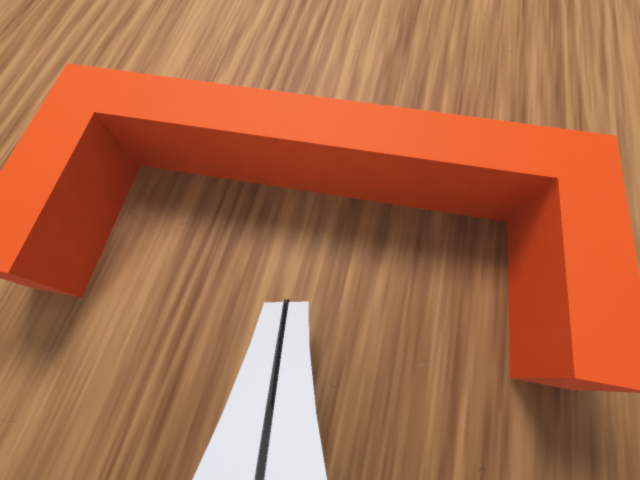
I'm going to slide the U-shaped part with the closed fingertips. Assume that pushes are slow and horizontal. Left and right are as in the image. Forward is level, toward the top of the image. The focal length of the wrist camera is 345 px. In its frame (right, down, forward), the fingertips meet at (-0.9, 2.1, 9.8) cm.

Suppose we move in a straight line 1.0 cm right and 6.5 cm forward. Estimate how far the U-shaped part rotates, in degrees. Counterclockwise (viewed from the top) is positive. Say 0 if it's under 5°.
0
